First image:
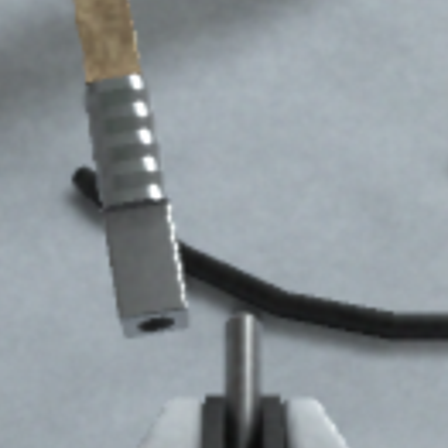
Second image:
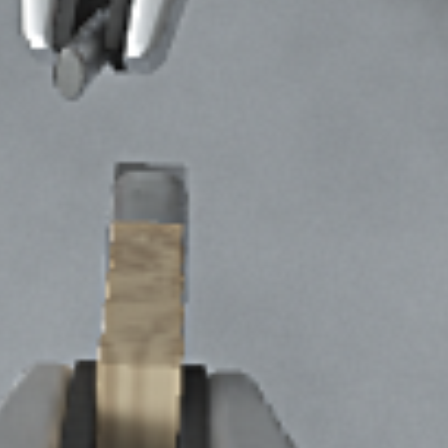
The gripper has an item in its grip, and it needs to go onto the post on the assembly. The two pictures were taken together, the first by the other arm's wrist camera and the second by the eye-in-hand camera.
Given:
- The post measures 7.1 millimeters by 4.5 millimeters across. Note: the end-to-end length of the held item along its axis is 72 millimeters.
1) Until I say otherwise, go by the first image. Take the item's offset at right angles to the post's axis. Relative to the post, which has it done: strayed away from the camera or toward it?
away
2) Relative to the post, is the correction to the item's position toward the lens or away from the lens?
Toward the lens
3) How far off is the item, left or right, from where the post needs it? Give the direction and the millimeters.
11 mm left
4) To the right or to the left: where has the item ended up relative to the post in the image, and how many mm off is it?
To the left, 11 mm
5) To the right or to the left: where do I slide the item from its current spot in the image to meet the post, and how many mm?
To the right, 11 mm
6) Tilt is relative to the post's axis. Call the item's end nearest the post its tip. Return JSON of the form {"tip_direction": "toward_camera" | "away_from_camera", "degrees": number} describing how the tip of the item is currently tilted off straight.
{"tip_direction": "away_from_camera", "degrees": 4}
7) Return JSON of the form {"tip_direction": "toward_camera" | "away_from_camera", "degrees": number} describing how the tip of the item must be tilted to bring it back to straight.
{"tip_direction": "toward_camera", "degrees": 4}
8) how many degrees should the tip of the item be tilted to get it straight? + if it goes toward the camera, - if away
+4°
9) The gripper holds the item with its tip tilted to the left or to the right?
The tip is tilted to the right.
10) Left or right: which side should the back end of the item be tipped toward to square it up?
Right
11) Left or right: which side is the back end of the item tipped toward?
Left
